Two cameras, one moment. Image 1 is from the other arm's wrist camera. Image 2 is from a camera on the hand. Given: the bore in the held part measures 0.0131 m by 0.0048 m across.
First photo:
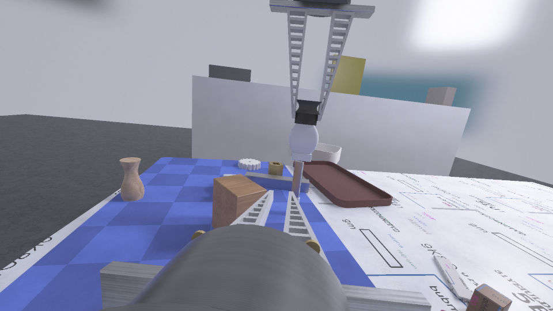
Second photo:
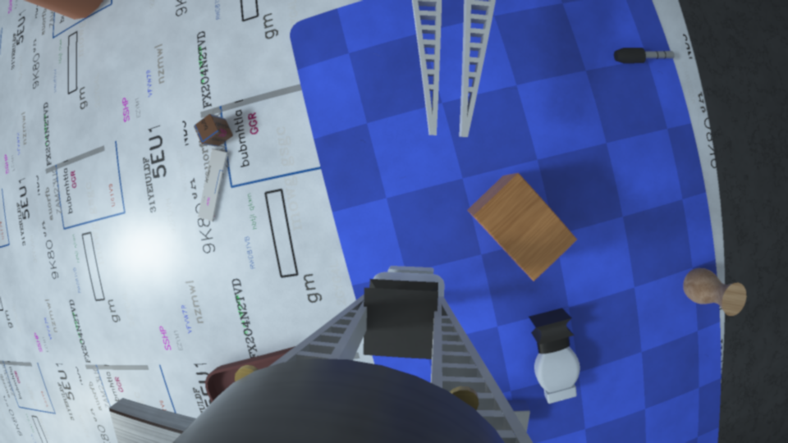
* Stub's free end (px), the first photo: (299, 161)
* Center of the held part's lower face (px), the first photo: (300, 159)
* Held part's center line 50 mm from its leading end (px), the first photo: (306, 116)
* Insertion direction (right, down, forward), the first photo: [-0.11, 0.96, 0.25]
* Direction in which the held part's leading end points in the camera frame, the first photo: [-0.10, 0.97, 0.21]
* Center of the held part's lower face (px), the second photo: (411, 280)
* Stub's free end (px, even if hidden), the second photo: (408, 336)
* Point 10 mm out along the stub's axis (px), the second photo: (407, 342)
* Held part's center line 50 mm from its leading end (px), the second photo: (403, 310)
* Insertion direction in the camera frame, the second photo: [0.11, -0.08, 0.99]
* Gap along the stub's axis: 13 mm
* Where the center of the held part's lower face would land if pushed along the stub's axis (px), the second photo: (412, 275)
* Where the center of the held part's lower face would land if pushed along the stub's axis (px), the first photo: (299, 169)
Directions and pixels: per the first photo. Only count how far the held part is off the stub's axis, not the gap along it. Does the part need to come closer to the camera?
No.
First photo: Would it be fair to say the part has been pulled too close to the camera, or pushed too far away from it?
pulled
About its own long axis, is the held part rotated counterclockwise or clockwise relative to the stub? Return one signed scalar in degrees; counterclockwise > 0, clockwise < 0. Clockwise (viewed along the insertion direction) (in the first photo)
+20
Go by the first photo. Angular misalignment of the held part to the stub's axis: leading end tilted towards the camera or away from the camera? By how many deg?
Towards, 2°
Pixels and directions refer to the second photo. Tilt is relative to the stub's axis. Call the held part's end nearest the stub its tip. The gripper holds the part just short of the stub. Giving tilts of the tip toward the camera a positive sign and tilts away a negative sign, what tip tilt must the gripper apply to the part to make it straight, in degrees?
-2°
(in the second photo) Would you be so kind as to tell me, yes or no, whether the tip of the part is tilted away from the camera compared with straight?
No
